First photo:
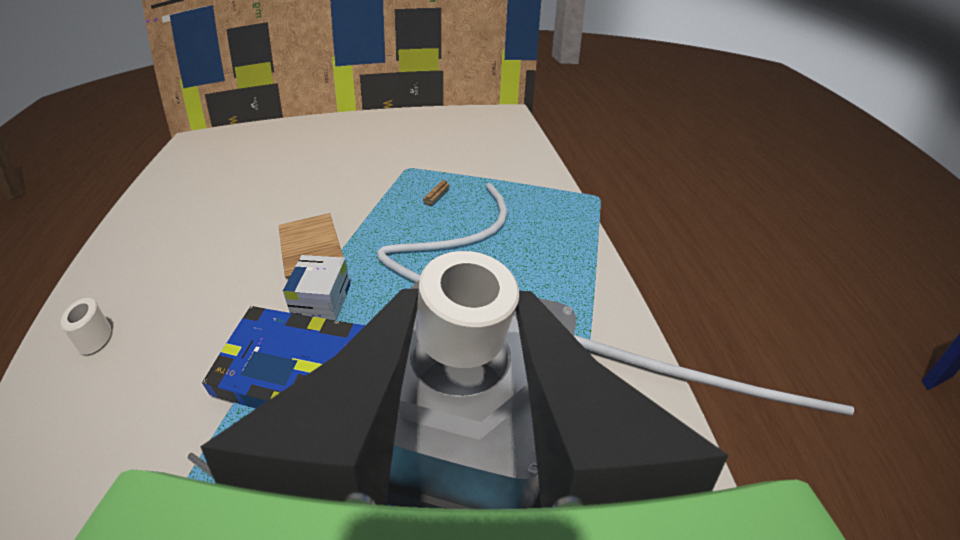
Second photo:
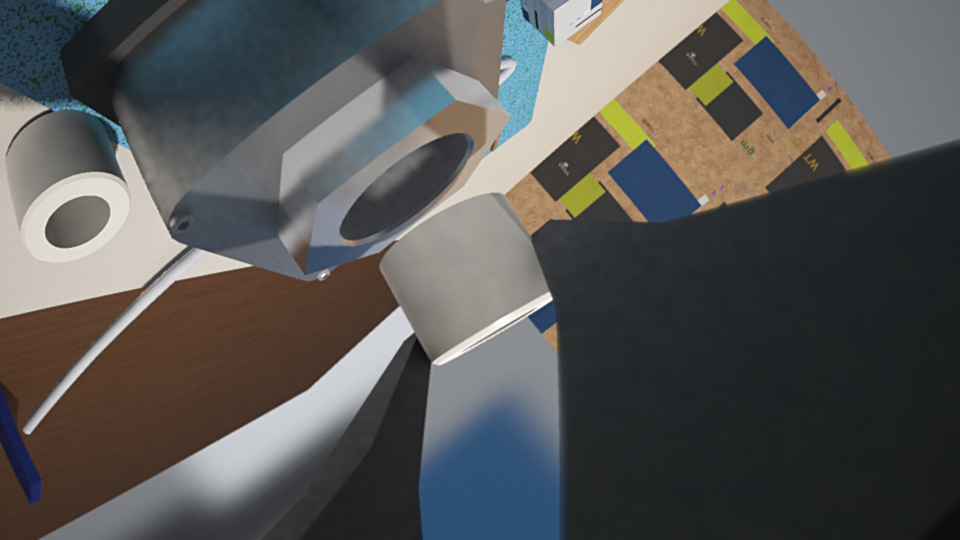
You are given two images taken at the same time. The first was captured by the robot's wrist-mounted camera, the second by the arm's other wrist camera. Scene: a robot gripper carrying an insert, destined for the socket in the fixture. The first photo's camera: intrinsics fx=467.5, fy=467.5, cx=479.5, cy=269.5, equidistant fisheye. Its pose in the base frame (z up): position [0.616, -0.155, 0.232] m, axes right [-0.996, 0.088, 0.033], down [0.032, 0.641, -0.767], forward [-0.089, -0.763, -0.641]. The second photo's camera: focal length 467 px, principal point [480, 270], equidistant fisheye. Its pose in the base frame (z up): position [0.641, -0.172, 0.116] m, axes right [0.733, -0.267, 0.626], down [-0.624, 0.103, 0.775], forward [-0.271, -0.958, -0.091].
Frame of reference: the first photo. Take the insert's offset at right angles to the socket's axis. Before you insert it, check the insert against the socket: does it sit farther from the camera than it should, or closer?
Farther
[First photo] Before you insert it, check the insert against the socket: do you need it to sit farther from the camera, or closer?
Closer
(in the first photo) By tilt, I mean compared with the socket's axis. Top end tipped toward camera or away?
toward
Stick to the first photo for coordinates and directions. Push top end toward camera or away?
away
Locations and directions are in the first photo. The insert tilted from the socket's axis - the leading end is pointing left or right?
left
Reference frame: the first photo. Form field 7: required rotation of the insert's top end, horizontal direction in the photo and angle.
Left, 7°
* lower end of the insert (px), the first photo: [460, 329]
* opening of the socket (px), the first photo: [460, 355]
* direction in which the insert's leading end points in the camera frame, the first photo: [-0.16, 0.69, 0.71]
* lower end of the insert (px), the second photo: [444, 235]
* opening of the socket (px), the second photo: [408, 192]
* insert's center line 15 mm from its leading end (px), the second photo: [474, 286]
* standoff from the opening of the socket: 14.4 mm
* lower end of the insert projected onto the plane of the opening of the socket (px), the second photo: [410, 192]
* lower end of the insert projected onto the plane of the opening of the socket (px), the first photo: [460, 352]
